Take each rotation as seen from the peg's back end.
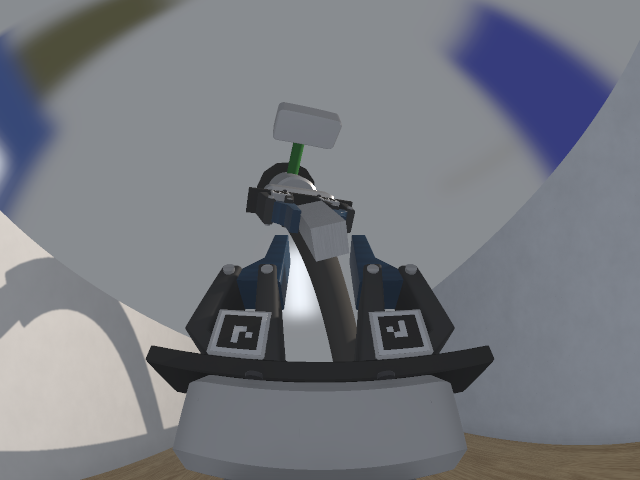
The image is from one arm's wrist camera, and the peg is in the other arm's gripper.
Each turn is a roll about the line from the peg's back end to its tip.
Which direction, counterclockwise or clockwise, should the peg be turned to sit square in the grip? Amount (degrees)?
counterclockwise, 20°
